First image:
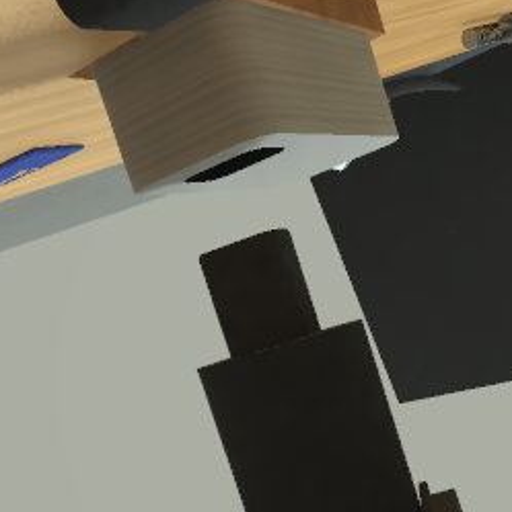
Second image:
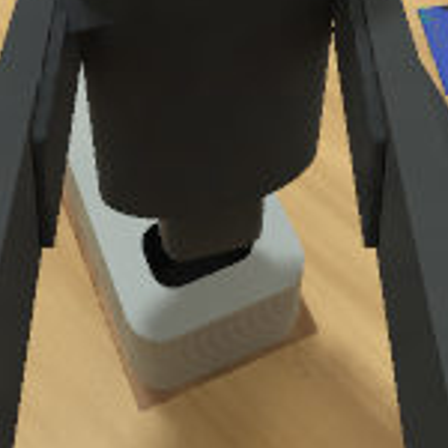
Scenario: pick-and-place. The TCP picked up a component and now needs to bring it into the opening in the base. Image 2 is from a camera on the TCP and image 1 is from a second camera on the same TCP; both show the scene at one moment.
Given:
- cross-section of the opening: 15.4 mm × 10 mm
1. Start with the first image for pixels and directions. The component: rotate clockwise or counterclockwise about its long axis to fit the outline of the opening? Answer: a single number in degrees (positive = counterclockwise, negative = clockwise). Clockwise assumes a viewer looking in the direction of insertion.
+8.6
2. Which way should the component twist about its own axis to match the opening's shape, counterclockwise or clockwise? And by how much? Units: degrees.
counterclockwise, 8.6°
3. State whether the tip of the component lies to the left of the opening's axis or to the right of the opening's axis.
left
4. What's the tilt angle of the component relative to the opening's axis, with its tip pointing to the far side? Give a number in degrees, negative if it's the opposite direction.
0.0
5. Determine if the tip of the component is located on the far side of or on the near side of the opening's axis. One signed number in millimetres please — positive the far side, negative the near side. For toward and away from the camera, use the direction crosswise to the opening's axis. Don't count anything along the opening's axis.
-2.6
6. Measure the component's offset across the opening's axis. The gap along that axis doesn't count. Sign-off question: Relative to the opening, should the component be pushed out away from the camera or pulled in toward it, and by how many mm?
Out away from the camera, 2.6 mm
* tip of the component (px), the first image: [242, 242]
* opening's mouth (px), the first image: [234, 165]
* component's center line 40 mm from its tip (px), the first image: [325, 494]
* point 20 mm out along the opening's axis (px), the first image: [276, 293]
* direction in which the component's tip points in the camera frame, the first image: [-0.30, -0.95, -0.11]
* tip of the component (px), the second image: [209, 225]
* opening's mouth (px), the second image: [197, 241]
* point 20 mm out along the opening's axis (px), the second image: [196, 173]
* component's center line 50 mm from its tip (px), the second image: [210, 9]
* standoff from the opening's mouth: 11.4 mm
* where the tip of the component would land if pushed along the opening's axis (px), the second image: [209, 263]
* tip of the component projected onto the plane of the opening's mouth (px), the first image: [218, 166]
